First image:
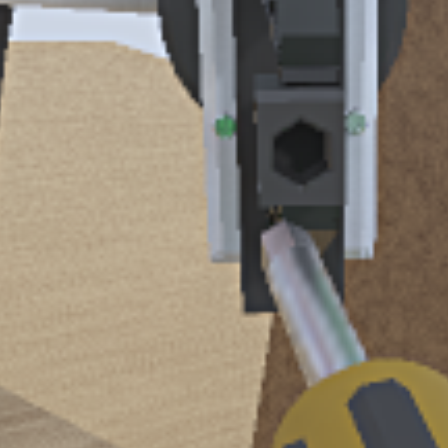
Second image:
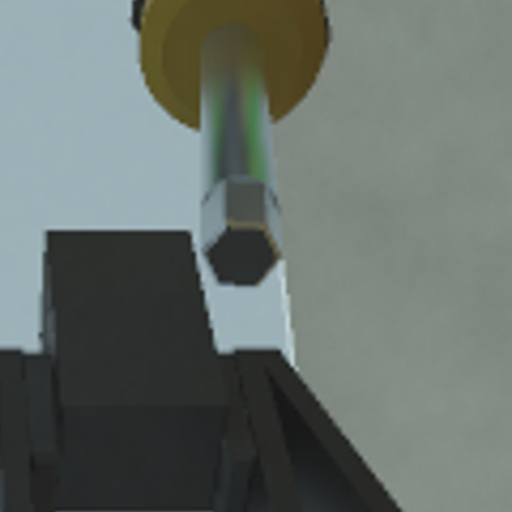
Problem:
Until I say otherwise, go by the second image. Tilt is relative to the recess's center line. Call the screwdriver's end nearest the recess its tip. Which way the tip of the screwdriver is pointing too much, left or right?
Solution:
It points too much to the left.
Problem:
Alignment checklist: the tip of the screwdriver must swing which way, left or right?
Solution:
right
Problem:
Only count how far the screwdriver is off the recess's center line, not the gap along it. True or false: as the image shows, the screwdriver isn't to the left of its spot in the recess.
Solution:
True
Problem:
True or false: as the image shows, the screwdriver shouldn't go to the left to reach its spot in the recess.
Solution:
False
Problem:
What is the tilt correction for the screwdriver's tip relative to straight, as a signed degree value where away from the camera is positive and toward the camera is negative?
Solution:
+10°
